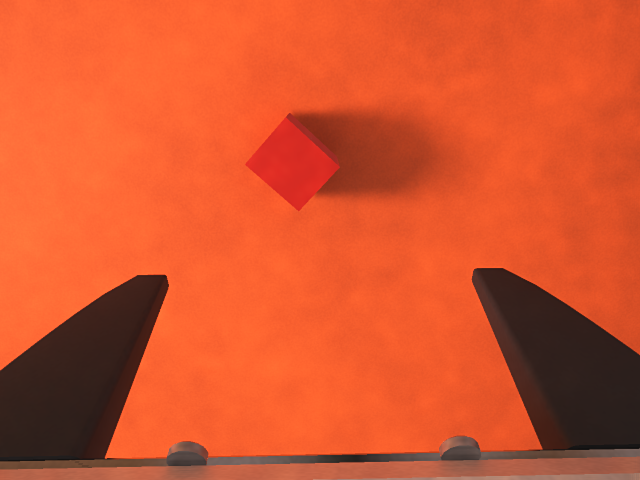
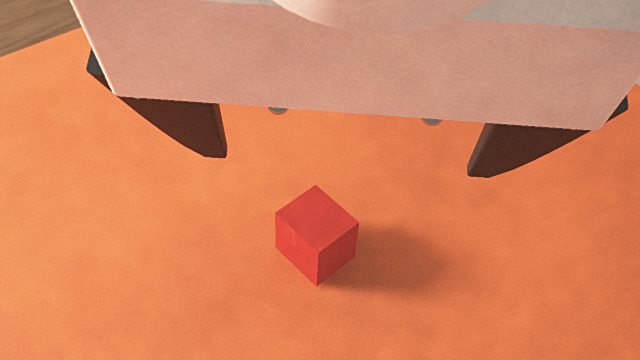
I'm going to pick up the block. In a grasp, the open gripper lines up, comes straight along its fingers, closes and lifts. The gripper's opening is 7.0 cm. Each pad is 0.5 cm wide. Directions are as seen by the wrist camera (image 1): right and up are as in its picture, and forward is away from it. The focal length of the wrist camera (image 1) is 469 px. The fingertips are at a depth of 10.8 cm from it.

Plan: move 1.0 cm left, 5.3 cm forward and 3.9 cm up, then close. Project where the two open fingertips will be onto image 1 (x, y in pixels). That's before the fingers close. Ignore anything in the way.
(188, 154) and (392, 151)

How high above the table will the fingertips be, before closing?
1.1 cm

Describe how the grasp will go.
It's held firmly, and lifts cleanly.

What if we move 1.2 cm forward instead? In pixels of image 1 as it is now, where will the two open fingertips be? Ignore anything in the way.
(183, 276) and (456, 271)

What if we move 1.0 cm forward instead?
(181, 277) and (459, 271)
